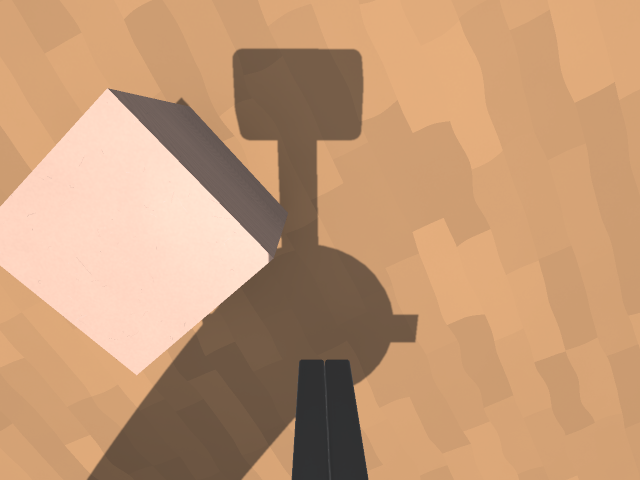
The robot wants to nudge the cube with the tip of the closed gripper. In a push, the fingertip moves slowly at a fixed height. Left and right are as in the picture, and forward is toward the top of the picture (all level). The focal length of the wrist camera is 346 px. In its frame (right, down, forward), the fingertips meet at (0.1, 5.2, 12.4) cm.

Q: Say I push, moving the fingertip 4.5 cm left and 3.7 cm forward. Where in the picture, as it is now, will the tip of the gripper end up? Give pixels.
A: (184, 291)

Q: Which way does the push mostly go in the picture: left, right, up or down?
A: left

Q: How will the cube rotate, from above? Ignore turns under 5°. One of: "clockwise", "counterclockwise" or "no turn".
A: clockwise

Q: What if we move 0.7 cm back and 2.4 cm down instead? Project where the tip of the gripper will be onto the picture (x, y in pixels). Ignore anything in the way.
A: (322, 359)

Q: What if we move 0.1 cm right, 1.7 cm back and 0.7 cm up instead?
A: (327, 437)
